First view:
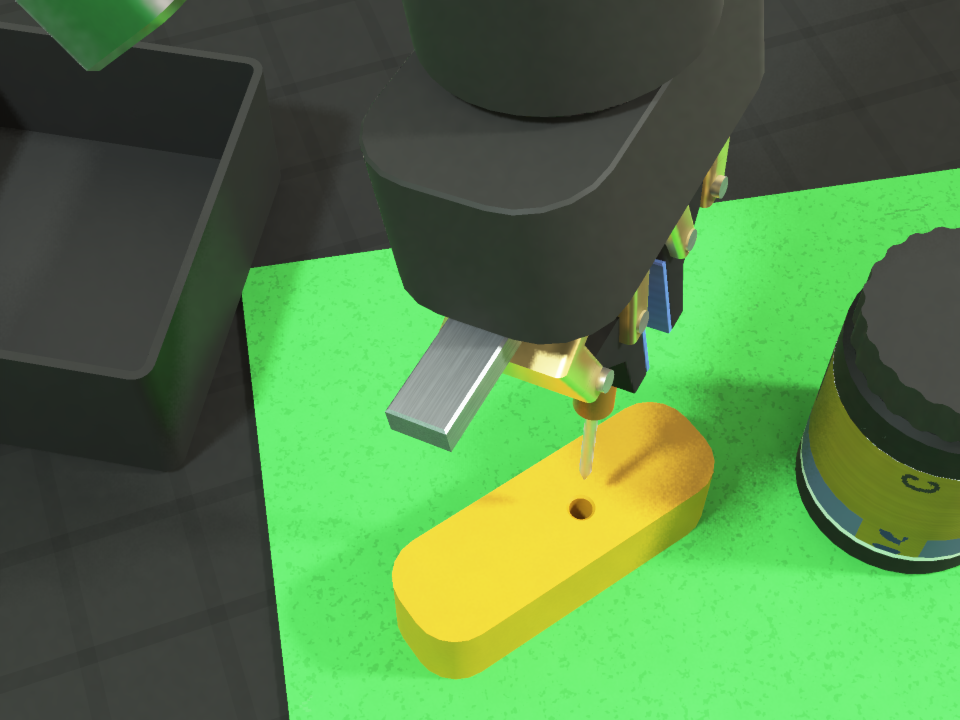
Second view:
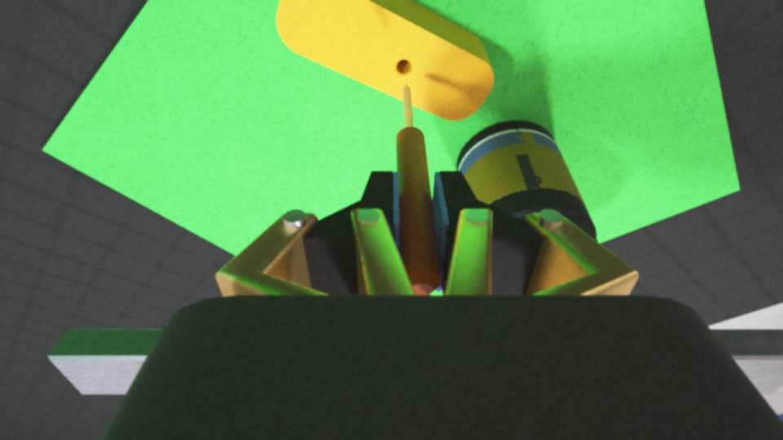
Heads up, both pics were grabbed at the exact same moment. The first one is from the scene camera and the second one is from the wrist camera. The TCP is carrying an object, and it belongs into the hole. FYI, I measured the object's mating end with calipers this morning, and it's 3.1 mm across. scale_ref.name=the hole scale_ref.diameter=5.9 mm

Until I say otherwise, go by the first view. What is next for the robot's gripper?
It's lined up and straight, so push it straight in.
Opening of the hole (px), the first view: (580, 507)
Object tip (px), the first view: (584, 479)
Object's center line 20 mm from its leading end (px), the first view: (589, 437)
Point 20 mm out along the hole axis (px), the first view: (585, 469)
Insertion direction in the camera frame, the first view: [0.00, 0.54, 0.84]
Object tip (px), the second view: (406, 84)
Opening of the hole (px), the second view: (403, 67)
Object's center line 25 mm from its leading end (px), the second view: (408, 121)
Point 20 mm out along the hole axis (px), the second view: (404, 93)
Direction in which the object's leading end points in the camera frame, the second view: [-0.01, -0.74, 0.68]
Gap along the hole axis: 13.7 mm
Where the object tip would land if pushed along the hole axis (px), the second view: (405, 66)
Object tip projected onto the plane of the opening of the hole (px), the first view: (580, 505)

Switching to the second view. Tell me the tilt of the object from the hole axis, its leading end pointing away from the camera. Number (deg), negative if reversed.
0
